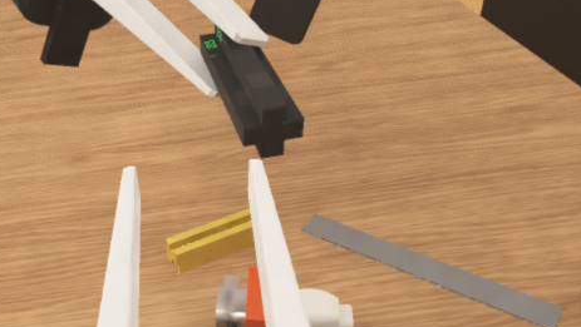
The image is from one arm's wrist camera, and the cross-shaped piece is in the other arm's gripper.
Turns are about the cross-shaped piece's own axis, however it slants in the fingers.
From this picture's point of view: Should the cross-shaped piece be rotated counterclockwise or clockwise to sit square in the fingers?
clockwise
